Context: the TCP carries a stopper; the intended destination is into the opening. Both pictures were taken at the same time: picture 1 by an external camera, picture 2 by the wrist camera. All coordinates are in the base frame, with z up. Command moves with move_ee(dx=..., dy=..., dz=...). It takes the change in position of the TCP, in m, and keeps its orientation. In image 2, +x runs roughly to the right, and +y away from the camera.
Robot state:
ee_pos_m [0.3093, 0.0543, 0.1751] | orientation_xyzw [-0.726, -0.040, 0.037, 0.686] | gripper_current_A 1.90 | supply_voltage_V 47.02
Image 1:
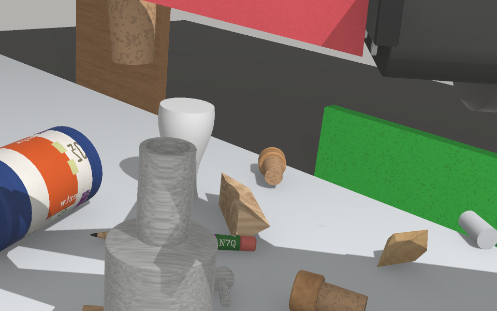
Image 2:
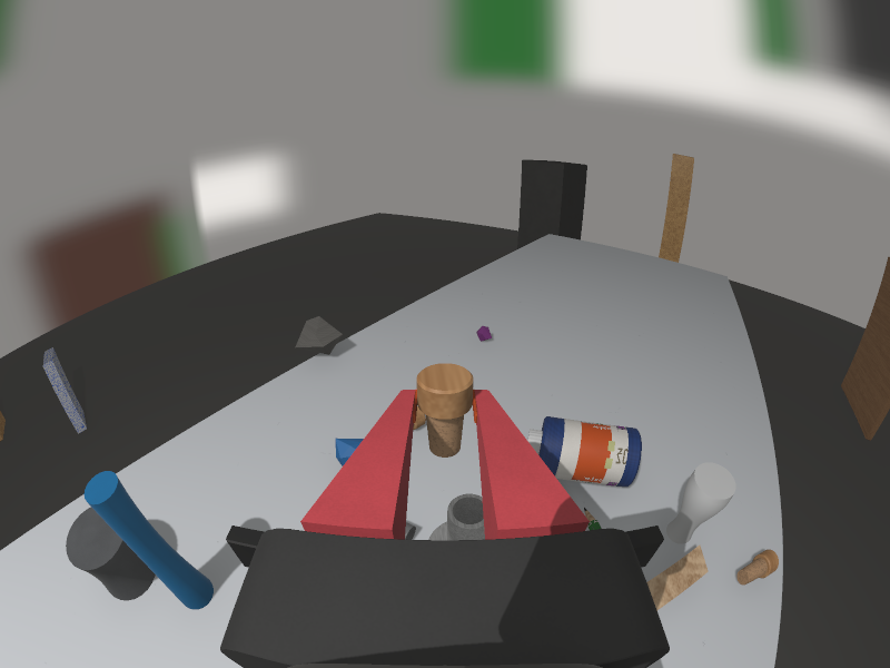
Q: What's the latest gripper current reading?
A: 1.90 A
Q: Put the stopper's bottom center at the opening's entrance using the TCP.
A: move_ee(dx=0.0139, dy=-0.0107, dz=-0.0355)
